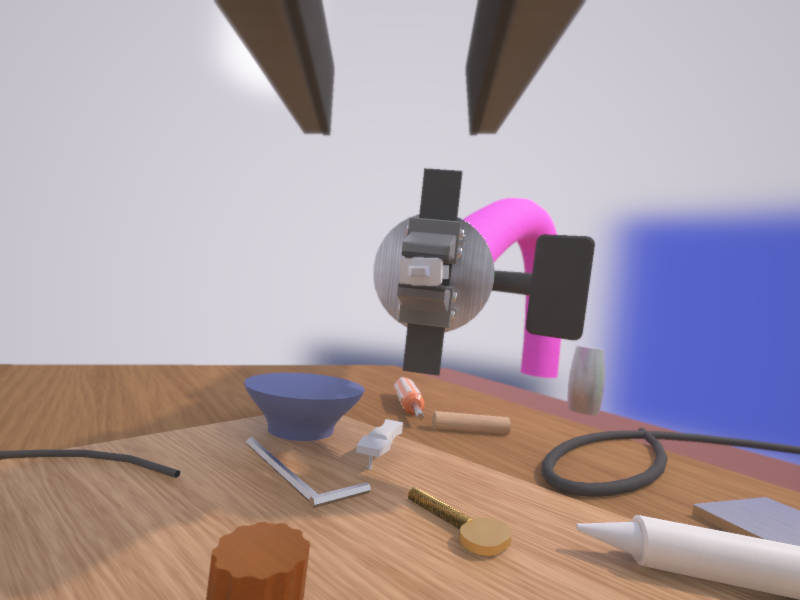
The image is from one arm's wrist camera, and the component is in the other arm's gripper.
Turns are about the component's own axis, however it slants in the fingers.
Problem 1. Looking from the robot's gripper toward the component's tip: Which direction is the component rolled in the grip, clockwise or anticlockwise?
Clockwise
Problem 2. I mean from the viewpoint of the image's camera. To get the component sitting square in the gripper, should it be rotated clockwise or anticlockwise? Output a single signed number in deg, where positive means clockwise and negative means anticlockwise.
5
